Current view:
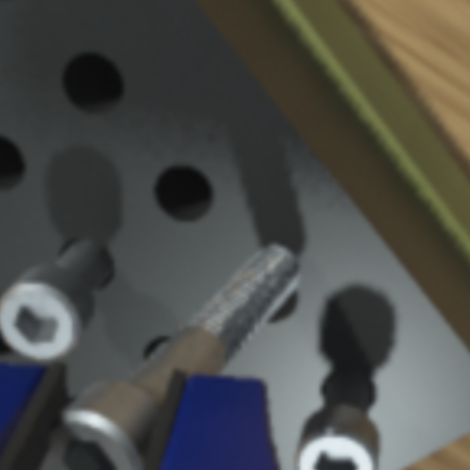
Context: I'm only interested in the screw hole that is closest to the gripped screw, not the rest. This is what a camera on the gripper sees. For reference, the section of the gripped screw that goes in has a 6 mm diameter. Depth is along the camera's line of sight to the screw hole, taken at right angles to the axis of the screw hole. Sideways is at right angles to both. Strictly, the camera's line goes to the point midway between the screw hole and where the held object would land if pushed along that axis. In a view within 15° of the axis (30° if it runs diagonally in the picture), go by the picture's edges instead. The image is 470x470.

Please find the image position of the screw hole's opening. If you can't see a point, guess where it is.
(269, 296)
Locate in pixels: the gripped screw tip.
(278, 268)
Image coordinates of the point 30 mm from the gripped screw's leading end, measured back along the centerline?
(149, 402)
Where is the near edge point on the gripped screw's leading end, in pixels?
(285, 248)
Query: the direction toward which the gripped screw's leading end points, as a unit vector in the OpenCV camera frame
[0.35, -0.37, 0.86]
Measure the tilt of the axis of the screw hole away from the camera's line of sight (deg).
28°
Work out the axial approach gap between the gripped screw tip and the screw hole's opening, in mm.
3.1 mm
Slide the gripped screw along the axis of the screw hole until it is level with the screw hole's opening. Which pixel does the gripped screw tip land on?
(282, 257)
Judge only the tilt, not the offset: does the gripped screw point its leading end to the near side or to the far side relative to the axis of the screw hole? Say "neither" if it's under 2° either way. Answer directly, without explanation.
near side
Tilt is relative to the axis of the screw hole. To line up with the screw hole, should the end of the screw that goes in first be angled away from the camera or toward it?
away
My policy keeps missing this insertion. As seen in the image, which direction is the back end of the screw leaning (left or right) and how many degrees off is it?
Left, 12 degrees
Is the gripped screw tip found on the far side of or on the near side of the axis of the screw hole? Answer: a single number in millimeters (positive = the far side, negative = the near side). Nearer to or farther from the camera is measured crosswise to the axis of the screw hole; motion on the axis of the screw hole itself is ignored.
-5.4
